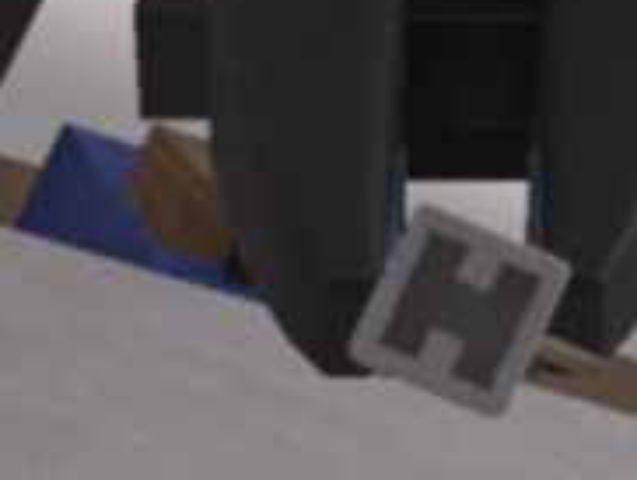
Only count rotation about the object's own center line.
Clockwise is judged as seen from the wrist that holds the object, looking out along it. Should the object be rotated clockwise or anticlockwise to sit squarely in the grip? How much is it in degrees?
24° clockwise
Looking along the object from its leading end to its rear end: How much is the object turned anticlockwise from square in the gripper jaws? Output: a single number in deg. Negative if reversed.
-24
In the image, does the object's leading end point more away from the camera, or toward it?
Toward
